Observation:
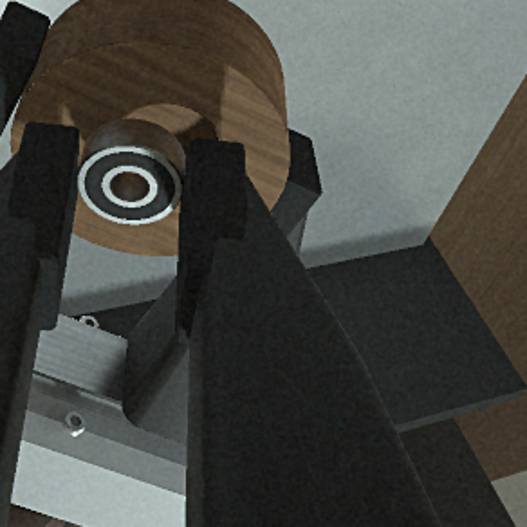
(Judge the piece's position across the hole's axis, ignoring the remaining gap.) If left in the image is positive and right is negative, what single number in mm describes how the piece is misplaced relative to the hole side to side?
+5 mm
